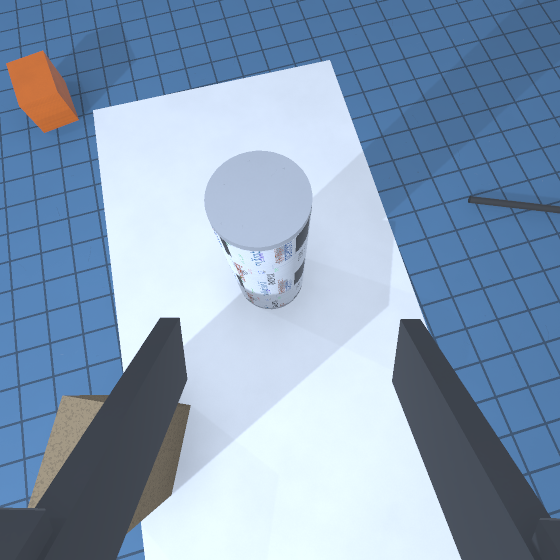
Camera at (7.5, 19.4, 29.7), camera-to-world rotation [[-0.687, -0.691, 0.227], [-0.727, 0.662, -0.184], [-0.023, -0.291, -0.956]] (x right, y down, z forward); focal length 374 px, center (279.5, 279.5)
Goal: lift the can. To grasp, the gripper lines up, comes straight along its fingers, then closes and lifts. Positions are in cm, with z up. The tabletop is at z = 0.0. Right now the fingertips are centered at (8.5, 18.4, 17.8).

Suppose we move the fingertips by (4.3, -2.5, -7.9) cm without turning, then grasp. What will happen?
It slips out as the fingers close.
